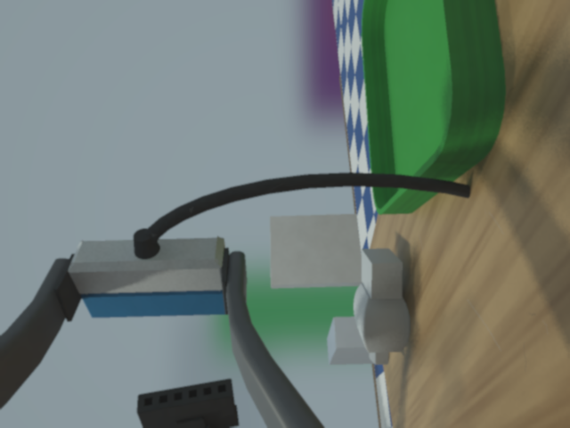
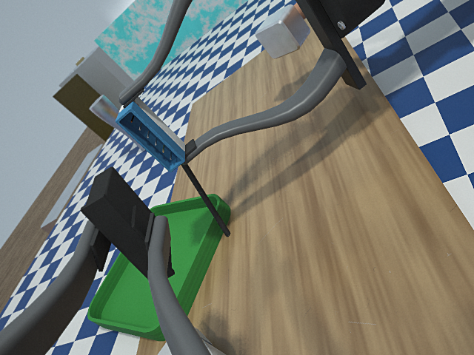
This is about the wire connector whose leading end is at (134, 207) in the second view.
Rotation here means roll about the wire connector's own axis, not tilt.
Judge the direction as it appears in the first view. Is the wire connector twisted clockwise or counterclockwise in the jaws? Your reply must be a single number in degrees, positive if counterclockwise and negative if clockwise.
-27
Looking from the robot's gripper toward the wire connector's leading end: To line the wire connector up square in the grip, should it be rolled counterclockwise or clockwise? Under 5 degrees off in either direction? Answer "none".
clockwise
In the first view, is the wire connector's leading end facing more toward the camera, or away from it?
toward
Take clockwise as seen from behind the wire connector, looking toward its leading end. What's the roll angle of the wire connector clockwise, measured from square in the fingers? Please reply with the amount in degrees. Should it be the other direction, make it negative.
-27
